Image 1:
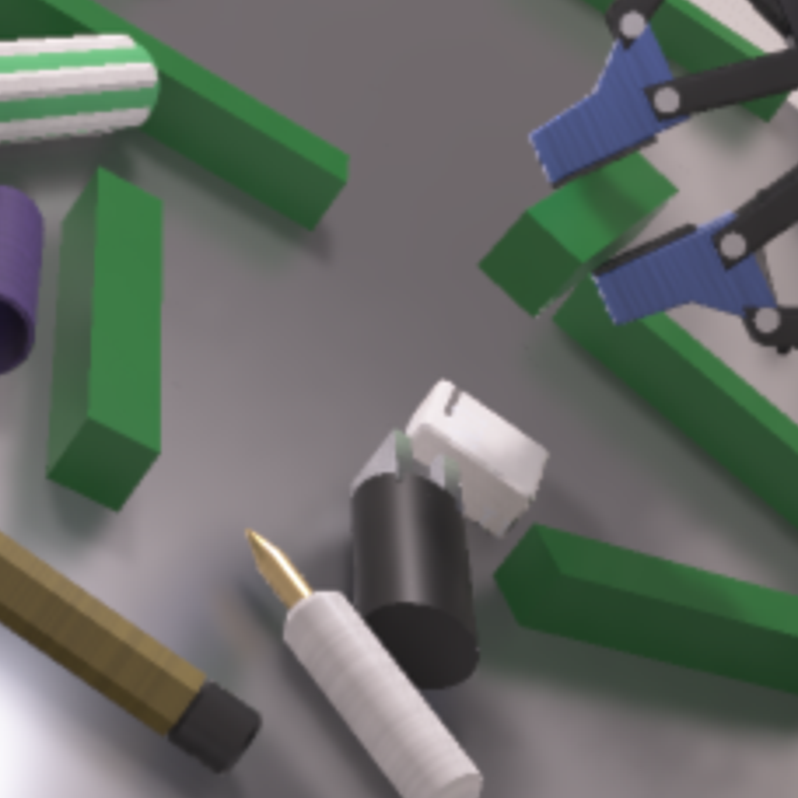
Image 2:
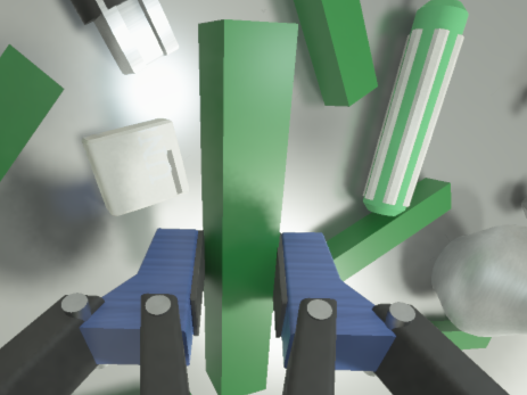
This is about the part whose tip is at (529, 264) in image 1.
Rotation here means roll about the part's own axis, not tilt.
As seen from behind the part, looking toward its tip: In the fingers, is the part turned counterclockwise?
No
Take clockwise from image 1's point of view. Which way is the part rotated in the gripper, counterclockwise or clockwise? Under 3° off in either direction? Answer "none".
Counterclockwise
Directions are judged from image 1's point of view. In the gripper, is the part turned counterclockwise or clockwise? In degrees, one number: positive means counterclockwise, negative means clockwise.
+23.2
